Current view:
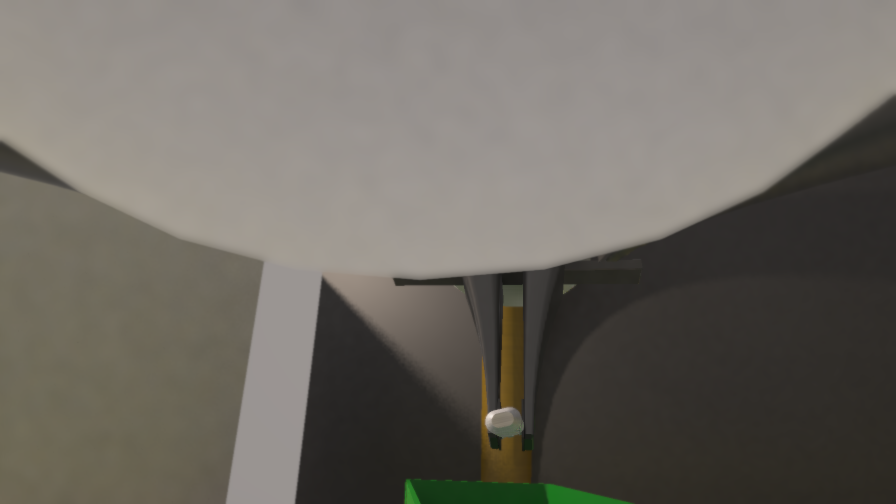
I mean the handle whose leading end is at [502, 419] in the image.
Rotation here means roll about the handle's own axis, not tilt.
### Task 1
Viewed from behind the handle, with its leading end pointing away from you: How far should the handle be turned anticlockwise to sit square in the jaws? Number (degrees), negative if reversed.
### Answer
14
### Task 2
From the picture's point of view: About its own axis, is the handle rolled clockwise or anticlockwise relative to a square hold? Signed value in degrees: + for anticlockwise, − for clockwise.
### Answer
14
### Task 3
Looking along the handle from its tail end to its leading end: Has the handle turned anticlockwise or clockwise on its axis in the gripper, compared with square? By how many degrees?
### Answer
Clockwise, 14°
